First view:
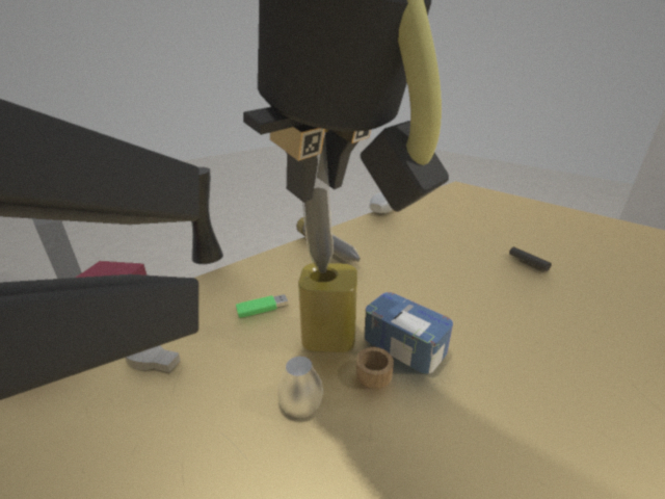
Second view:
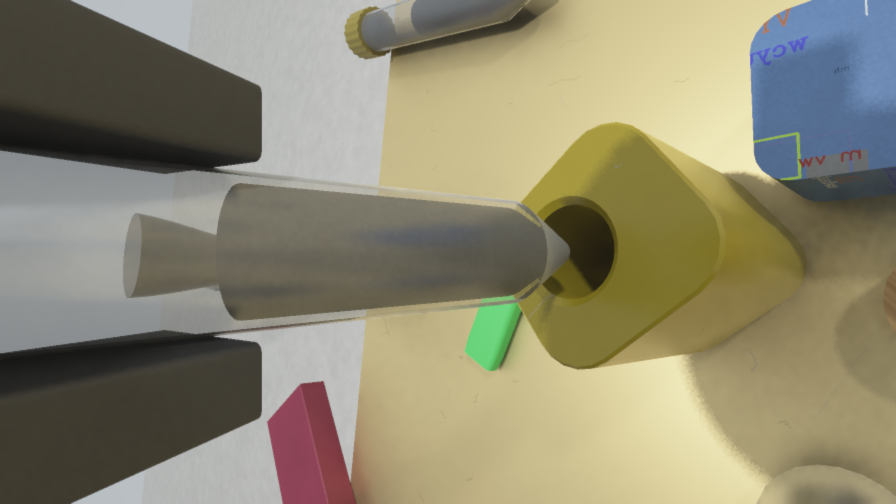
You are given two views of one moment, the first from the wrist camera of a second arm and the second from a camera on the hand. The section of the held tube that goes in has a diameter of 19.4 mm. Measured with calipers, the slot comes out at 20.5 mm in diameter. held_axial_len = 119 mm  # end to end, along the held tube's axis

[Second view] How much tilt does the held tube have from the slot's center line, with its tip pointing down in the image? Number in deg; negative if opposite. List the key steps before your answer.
Tip at (560, 251)
50 mm back along its center line: (351, 251)
If it were straight, that would be at (355, 223)
The difference has a component of 28.3 px down in the image
At about 7.07 px/mm, that's 28.3 / 7.07 = 4.0 mm
Its back end leans asin(4.0 / 50) = 5° that way, so its tip points up in the image
Final answer: -5
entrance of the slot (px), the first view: (323, 274)
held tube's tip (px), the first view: (322, 271)
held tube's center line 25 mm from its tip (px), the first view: (320, 243)
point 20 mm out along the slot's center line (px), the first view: (322, 251)
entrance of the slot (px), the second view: (566, 251)
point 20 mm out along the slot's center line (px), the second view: (504, 242)
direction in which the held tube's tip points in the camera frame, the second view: [0.74, 0.00, 0.67]
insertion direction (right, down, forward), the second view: [0.73, 0.08, 0.67]
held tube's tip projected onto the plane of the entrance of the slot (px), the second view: (566, 252)
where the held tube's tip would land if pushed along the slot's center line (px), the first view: (322, 274)

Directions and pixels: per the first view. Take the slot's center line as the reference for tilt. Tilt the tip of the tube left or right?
Left

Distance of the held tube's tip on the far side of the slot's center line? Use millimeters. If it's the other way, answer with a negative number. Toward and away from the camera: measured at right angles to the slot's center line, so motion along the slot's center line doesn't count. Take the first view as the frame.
-0.2
